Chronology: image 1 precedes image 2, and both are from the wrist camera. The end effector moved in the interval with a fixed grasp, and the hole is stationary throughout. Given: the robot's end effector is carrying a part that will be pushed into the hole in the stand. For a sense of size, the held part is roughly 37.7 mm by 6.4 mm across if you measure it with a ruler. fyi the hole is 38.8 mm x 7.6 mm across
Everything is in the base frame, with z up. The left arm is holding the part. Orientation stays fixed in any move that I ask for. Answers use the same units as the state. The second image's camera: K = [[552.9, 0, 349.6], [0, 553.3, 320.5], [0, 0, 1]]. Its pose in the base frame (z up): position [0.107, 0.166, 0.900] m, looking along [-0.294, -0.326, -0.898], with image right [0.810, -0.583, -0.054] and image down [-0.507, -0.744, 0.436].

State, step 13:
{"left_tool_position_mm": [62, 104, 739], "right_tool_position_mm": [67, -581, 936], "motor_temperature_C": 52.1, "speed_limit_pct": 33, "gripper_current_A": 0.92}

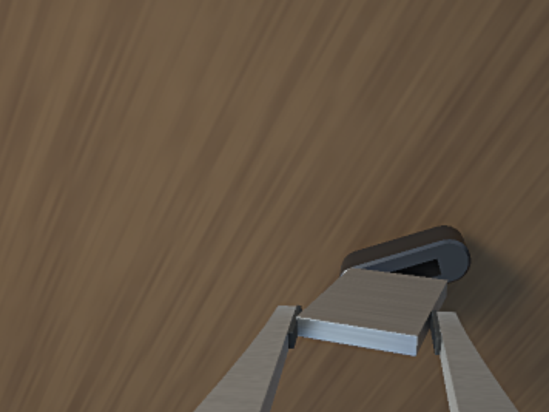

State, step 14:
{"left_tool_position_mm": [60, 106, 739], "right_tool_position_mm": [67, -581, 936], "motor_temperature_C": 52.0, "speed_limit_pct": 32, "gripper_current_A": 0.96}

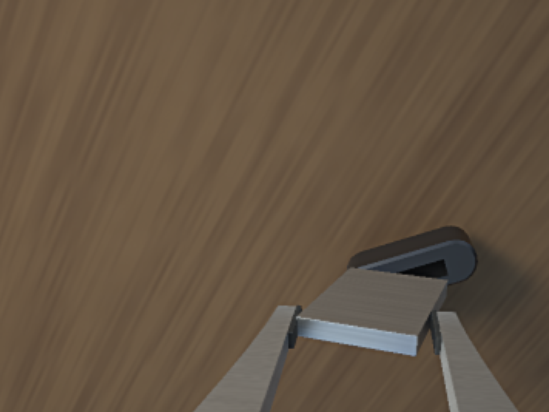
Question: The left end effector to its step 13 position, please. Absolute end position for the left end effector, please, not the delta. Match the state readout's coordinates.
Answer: [62, 104, 739]
